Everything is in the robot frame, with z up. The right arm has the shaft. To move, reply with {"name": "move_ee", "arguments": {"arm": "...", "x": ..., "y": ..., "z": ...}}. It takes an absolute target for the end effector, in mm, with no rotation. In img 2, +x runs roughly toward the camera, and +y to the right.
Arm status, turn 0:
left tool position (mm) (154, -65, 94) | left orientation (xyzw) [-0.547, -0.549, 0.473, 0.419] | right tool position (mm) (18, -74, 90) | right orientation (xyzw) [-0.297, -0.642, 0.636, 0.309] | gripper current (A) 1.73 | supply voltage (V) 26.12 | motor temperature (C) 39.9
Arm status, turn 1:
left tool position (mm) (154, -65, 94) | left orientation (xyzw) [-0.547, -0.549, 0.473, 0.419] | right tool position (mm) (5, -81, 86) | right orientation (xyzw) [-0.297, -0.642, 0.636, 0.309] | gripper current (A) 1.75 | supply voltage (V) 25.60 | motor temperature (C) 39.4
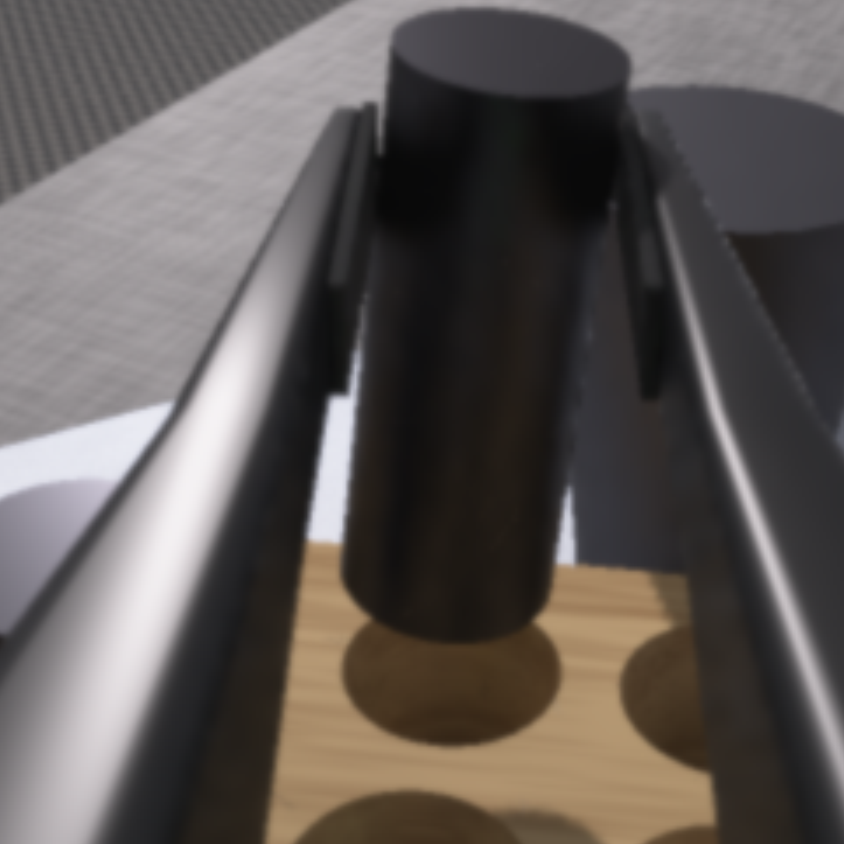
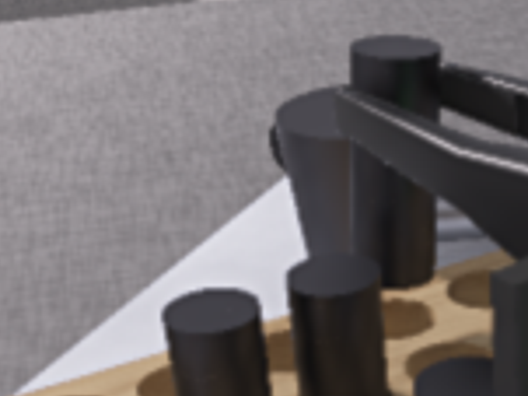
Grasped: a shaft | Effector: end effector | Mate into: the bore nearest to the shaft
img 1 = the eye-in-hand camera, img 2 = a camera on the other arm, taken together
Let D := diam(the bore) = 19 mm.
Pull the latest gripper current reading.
1.75 A

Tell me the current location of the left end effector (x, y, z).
(154, -65, 94)
